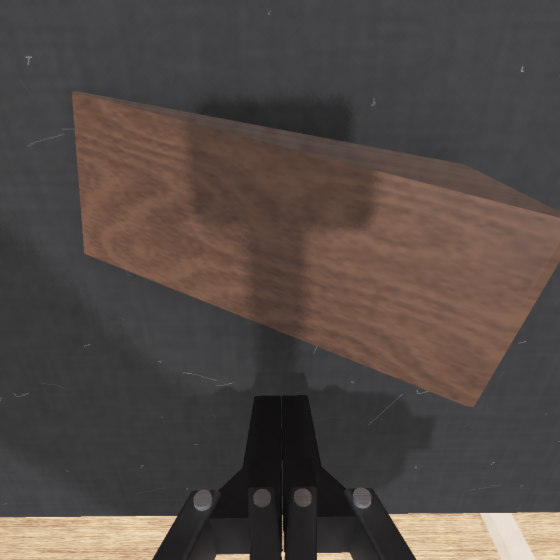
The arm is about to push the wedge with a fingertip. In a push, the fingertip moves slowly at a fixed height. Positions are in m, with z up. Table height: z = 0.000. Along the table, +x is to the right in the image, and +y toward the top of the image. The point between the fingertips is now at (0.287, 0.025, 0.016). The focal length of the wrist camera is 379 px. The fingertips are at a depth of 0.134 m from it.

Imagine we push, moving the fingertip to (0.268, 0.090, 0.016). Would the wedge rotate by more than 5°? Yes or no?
Yes

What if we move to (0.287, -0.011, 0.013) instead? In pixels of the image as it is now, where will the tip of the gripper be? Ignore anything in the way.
(281, 470)

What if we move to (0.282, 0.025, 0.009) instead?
(267, 399)
